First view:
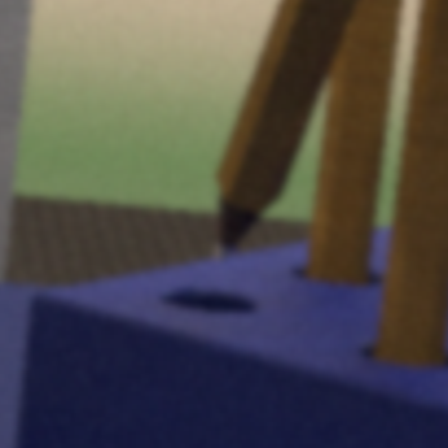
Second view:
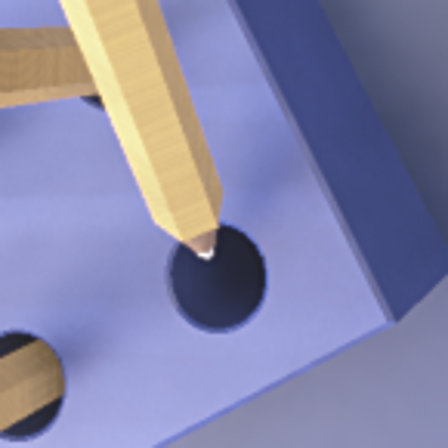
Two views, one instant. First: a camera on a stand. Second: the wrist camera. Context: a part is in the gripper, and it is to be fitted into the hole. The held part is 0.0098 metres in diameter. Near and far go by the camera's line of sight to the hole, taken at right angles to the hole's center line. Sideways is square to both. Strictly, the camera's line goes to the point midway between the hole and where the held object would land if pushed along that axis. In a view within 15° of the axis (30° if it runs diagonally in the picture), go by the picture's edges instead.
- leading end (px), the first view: [221, 259]
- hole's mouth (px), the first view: [209, 300]
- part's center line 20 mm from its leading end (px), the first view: [257, 162]
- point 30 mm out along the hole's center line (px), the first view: [232, 99]
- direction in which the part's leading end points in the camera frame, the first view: [-0.26, 0.70, 0.67]
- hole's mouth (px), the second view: [216, 276]
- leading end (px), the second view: [208, 255]
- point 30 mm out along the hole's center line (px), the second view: [144, 315]
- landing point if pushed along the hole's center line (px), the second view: [223, 247]
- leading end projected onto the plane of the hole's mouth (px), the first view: [215, 307]
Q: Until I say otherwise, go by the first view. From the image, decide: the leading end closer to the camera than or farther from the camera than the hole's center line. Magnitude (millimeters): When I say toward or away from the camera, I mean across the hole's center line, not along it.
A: 4 mm closer
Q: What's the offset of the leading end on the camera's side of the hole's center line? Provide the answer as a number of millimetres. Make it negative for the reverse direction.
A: 4
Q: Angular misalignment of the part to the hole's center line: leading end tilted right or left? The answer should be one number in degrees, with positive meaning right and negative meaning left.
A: -10.1
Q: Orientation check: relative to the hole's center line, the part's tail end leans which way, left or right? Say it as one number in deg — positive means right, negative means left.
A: 10.1
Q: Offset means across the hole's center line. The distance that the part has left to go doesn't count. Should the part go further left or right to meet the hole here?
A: left
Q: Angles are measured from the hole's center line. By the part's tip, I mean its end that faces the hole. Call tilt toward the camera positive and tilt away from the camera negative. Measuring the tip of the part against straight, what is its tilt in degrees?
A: -31.7°
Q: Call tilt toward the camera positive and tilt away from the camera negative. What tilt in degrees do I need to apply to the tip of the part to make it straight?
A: +31.7°
